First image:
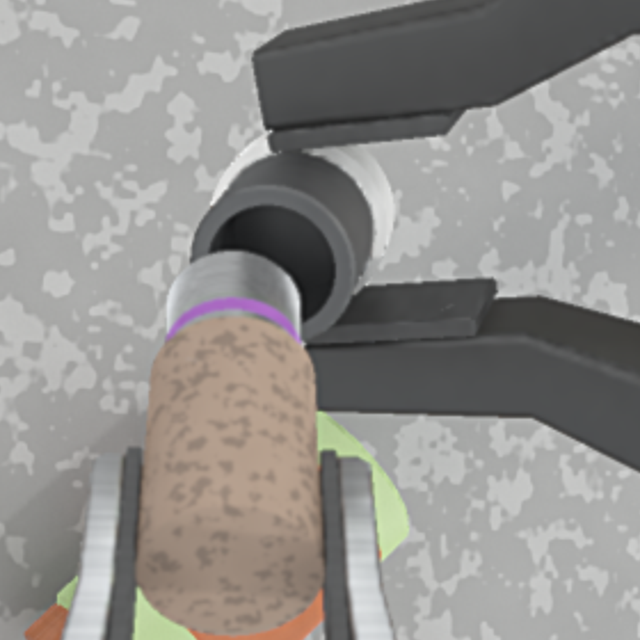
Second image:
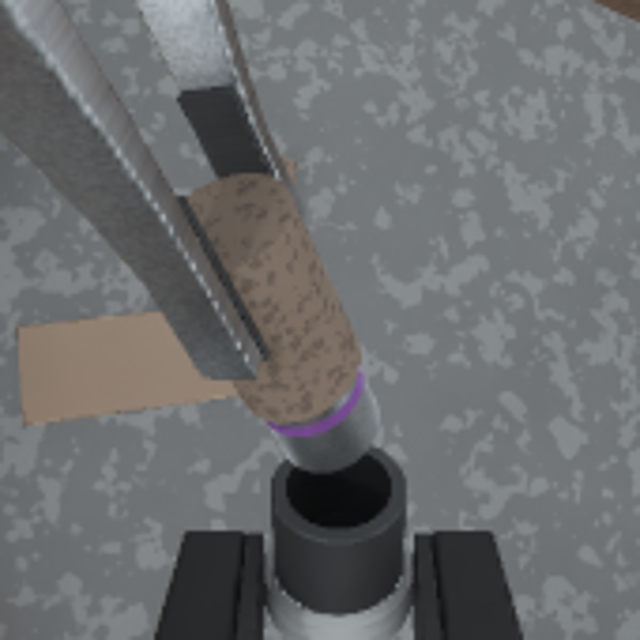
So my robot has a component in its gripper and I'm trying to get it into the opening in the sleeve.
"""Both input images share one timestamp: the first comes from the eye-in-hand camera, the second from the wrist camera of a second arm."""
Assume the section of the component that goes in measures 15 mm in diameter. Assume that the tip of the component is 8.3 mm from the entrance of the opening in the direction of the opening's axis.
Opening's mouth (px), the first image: [271, 268]
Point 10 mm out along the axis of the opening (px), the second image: [338, 435]
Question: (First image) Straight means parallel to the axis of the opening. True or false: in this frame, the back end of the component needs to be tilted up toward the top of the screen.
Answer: True
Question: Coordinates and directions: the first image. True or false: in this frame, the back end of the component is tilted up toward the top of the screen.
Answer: False
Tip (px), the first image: [233, 303]
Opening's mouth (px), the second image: [338, 486]
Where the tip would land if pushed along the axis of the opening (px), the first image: [249, 278]
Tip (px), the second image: [331, 429]
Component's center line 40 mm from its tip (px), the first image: [230, 558]
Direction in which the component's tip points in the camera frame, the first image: [0.01, -0.65, 0.76]
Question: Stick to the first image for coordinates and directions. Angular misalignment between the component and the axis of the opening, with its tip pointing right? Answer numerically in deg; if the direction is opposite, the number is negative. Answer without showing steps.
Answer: -12.2
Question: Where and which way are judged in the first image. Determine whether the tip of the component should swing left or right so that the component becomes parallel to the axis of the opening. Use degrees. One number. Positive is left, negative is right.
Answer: -12.2
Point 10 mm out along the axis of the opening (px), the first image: [252, 297]
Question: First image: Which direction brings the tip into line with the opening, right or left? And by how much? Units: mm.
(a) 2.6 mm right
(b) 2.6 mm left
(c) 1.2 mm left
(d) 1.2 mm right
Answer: a
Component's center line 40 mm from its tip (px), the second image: [229, 234]
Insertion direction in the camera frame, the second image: [0.00, 0.88, 0.48]
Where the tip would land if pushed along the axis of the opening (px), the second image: [332, 471]
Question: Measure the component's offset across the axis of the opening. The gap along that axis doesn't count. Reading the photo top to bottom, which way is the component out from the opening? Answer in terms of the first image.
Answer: Toward the bottom
